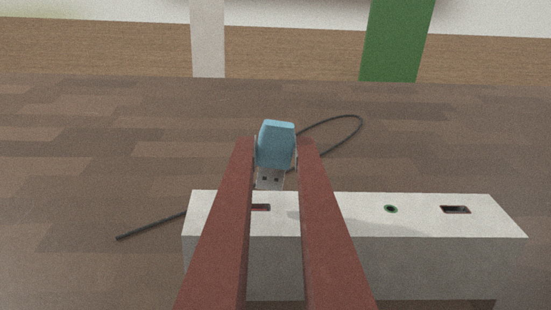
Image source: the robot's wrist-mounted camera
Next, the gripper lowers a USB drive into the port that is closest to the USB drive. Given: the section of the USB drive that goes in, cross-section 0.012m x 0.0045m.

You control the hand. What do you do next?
Swing the USB drive's back end 5 degrees left and 5 degrees to the near side, pivoting on its bottom. Roll it 3 degrees counterclockwise, as seen from its back end. Shift the USB drive 5 mm left and 2 mm to the near side. Then slide it straight in.
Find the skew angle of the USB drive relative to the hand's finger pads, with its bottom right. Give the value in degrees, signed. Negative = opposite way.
-9
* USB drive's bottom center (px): (268,187)
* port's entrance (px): (256,207)
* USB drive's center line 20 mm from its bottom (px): (275,147)
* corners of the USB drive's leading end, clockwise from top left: (255,183), (281,186), (281,191), (255,188)
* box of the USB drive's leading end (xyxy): [255, 183, 281, 191]
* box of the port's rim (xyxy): [242, 203, 269, 210]
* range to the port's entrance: 17.3 cm
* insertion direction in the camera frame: [-0.05, 0.87, 0.49]
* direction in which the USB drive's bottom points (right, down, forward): [-0.15, 0.90, 0.41]
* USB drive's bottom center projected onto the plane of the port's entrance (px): (267,205)
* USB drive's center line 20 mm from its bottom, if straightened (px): (270,149)
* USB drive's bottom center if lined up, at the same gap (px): (256,189)
